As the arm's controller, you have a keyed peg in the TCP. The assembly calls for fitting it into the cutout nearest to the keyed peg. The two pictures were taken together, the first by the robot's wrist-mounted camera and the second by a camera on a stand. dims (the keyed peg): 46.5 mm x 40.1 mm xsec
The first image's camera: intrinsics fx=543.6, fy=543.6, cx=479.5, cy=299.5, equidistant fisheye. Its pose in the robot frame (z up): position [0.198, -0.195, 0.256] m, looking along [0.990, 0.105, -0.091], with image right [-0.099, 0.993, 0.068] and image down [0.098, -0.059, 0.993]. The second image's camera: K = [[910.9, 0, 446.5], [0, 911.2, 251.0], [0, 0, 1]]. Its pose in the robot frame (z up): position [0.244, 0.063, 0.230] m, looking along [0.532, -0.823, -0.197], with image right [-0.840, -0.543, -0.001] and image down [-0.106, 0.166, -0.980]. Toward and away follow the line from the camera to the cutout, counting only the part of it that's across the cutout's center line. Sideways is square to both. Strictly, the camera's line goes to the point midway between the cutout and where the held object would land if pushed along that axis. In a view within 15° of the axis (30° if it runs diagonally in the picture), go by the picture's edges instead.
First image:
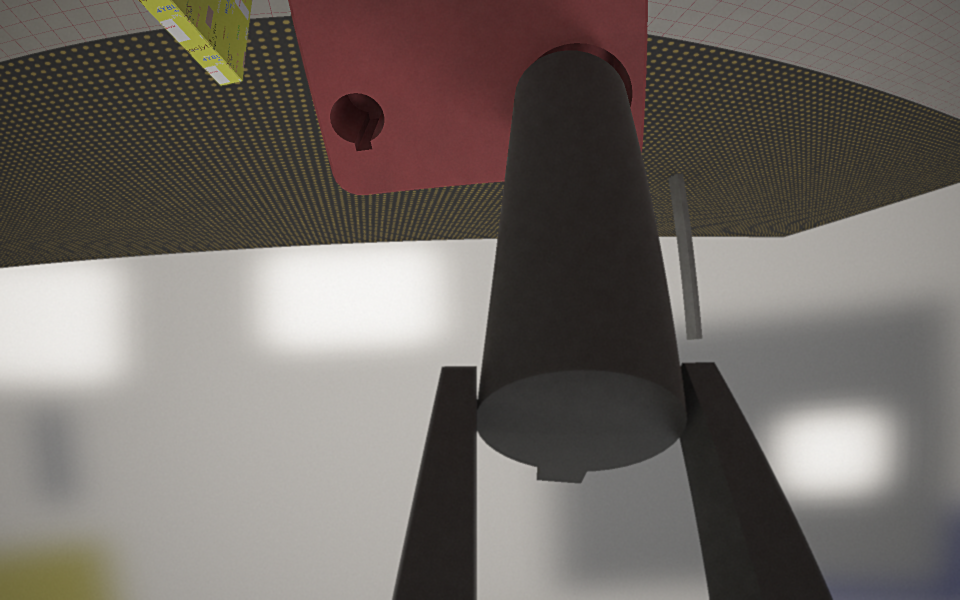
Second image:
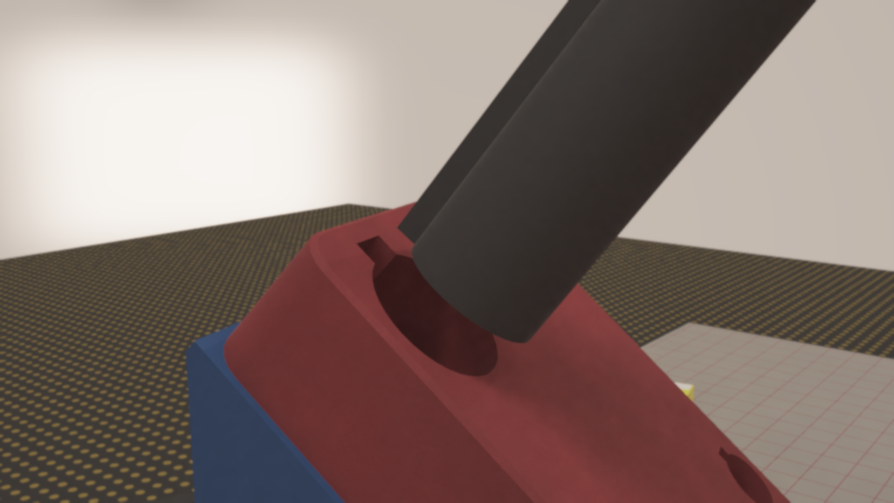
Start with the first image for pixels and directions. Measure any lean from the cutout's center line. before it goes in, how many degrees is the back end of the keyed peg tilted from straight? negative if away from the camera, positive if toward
-3°

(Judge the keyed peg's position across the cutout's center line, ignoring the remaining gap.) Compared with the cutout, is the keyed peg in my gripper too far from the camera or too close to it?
It's too close to the camera.

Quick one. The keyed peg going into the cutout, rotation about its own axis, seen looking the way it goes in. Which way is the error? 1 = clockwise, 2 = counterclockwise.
1

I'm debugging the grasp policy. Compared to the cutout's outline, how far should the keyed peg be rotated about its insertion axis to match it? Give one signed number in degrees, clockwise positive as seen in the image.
-8°

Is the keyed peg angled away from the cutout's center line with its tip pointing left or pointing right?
Right

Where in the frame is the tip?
[571, 101]

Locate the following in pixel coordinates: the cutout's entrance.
[576, 97]

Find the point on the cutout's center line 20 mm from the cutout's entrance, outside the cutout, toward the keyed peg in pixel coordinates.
[585, 118]

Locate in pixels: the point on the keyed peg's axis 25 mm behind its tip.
[573, 137]

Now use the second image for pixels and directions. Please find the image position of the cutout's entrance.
[436, 313]

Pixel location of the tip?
[472, 291]

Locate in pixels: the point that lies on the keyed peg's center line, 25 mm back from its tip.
[529, 220]

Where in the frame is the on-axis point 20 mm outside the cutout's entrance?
[483, 263]

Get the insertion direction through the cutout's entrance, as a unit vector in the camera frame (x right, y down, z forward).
[-0.62, 0.67, 0.40]

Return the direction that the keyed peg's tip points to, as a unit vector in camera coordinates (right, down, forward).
[-0.59, 0.76, 0.28]

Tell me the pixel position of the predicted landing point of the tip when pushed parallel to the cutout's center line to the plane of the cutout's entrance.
[448, 316]

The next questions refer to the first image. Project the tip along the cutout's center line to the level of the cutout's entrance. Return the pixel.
[566, 91]
